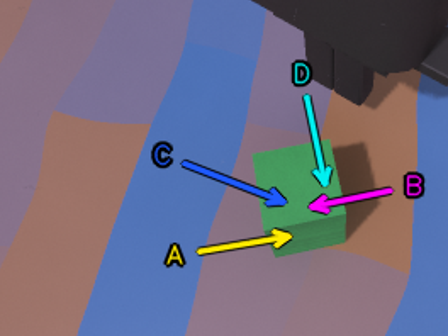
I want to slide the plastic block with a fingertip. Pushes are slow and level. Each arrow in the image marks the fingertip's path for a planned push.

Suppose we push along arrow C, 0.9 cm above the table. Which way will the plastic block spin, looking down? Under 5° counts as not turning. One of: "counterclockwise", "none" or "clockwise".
clockwise
